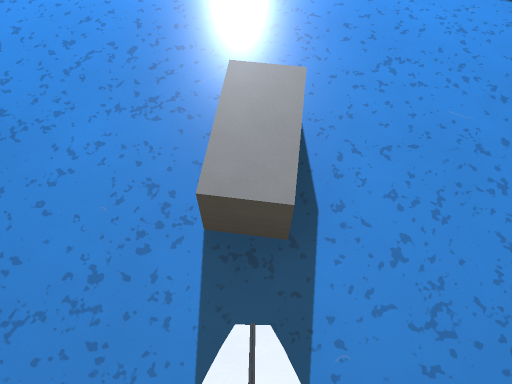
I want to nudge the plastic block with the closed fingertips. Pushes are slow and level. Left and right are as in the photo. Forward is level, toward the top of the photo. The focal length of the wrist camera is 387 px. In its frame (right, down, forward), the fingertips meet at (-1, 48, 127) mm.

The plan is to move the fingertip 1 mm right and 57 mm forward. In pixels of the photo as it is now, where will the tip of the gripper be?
(255, 191)

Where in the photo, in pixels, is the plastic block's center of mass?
(257, 145)

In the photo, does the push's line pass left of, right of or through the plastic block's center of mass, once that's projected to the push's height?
Through it

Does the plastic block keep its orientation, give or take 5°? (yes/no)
yes

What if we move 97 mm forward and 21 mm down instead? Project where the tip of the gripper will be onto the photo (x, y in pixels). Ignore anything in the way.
(253, 147)

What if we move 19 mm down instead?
(252, 349)

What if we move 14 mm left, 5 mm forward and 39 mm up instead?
(198, 282)
